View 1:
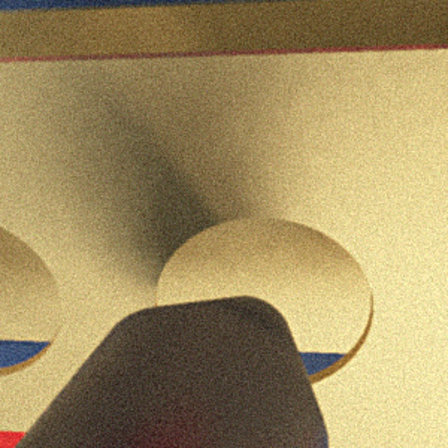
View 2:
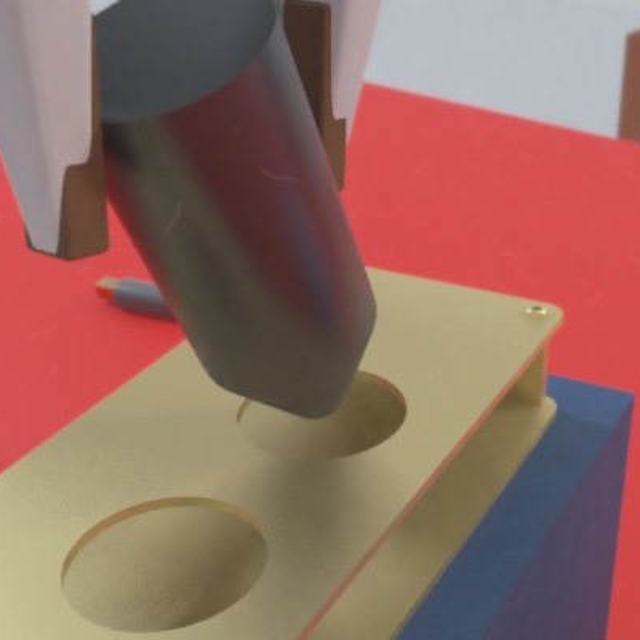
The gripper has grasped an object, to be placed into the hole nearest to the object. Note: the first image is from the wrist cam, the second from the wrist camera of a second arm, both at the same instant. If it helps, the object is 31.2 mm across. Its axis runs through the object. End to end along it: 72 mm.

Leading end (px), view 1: [254, 328]
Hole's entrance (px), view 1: [261, 309]
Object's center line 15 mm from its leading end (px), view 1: [215, 393]
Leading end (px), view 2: [318, 395]
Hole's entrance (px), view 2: [322, 410]
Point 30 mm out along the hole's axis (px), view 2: [308, 261]
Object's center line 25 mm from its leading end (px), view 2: [275, 300]
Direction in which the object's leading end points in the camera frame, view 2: [0.22, 0.57, 0.79]
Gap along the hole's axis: 4.1 mm
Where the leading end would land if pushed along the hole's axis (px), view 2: [320, 414]
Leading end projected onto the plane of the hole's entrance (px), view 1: [253, 310]

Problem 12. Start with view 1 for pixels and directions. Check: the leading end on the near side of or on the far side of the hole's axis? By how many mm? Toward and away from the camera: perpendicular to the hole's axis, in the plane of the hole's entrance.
Far side, 0.2 mm

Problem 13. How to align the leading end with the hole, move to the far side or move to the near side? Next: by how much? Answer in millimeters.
Near side, 0.2 mm

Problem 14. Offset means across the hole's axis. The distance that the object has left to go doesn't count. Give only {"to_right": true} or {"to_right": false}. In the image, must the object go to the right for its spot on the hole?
{"to_right": true}
